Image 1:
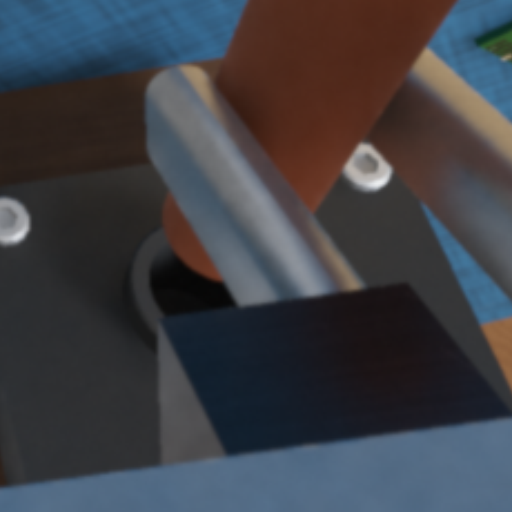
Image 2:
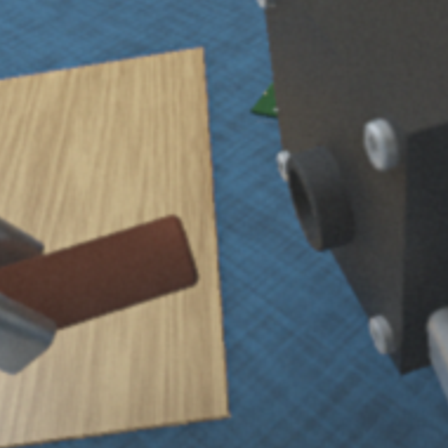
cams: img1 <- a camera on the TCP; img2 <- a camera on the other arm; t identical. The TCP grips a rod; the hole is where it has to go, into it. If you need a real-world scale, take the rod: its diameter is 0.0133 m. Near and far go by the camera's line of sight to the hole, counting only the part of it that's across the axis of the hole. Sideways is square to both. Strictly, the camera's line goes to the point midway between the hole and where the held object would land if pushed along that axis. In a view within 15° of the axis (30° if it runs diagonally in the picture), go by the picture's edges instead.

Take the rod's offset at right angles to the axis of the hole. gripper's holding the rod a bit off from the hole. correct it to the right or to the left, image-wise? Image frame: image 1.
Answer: to the right
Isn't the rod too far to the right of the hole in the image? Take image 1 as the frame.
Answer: No
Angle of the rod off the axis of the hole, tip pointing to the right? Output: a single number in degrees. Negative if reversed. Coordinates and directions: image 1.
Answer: 0
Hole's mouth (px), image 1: [204, 286]
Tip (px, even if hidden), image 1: [222, 228]
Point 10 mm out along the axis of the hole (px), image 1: [220, 258]
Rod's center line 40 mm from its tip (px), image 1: [314, 55]
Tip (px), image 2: [189, 248]
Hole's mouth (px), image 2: [302, 204]
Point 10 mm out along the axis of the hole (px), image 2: [250, 221]
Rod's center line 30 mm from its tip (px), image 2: [22, 301]
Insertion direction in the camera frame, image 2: [0.95, -0.30, 0.11]
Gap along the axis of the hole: 22 mm
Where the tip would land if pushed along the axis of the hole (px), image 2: [306, 211]
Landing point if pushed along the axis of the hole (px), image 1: [188, 291]
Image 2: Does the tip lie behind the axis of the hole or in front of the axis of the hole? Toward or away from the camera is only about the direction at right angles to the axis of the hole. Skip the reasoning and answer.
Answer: In front
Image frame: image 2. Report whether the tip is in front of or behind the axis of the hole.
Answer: In front
